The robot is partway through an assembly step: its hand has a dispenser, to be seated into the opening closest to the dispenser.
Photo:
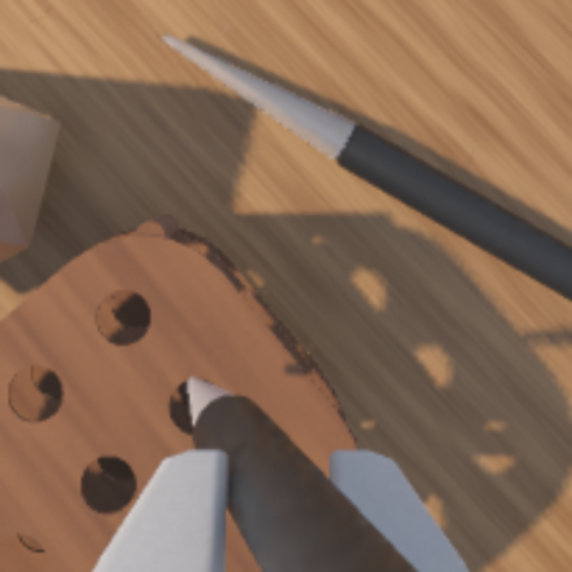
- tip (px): (193, 382)
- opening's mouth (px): (196, 407)
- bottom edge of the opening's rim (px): (196, 436)
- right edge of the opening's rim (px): (224, 407)
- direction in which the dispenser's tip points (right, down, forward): [-0.15, 0.16, 0.97]

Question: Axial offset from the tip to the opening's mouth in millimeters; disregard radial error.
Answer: Unclear when looking along the axis: probably 0 to 19 mm. A side view would settle it.
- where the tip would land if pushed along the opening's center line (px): (197, 368)

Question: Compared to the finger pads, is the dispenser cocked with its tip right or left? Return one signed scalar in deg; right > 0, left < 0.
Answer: -9

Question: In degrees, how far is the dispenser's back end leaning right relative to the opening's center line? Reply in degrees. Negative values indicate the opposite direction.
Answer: 9

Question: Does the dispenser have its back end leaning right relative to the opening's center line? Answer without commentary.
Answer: yes

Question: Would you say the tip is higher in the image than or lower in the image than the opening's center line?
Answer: higher

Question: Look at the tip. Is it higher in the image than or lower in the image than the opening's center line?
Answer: higher
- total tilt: 9 deg
